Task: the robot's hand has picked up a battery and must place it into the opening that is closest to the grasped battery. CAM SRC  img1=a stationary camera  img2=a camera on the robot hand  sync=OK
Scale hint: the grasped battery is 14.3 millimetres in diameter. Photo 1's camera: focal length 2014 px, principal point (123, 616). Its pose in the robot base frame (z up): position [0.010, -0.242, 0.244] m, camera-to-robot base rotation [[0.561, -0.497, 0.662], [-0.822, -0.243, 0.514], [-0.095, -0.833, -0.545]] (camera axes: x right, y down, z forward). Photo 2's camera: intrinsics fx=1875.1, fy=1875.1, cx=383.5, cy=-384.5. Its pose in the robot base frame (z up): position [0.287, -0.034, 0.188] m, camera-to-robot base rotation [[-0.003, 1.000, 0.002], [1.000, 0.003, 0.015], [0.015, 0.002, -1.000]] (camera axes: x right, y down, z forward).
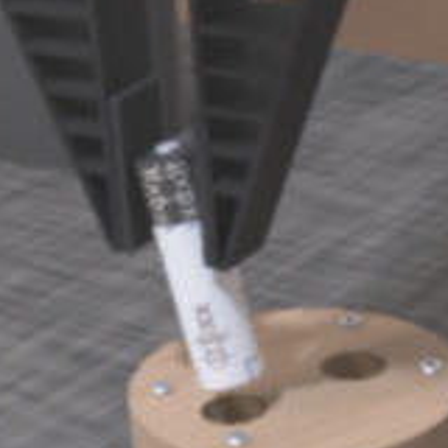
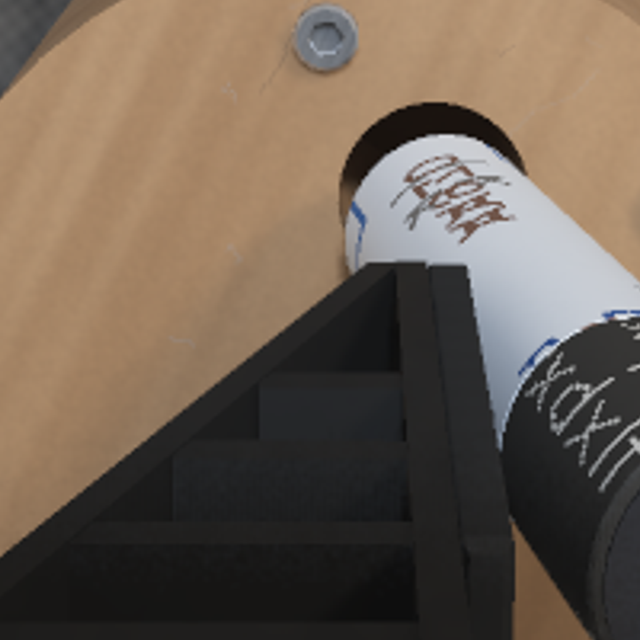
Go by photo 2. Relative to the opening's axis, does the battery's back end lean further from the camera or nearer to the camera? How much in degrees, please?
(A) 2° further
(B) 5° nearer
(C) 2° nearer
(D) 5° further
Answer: A
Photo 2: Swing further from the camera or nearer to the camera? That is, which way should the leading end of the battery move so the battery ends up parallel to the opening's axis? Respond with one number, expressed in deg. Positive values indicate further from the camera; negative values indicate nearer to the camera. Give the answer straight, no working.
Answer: 2
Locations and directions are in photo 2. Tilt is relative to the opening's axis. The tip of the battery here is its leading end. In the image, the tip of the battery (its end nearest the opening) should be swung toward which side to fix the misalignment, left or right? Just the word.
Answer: right
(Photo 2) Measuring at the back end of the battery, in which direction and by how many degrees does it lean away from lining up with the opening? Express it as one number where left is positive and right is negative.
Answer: -14°
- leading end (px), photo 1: (232, 377)
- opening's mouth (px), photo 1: (234, 408)
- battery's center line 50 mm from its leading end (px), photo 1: (168, 151)
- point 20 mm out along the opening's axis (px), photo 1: (228, 324)
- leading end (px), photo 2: (438, 230)
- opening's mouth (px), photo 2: (434, 197)
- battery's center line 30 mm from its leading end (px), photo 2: (582, 399)
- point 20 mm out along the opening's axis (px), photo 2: (446, 291)
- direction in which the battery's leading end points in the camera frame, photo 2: [-0.25, -0.01, 0.97]
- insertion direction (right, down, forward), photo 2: [-0.01, 0.00, 1.00]
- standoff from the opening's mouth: 8 mm
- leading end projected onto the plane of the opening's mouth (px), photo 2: (434, 198)
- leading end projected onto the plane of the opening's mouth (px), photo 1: (234, 408)
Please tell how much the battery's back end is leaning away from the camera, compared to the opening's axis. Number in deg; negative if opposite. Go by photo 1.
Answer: 8
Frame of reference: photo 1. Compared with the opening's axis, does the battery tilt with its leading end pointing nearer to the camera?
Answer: yes
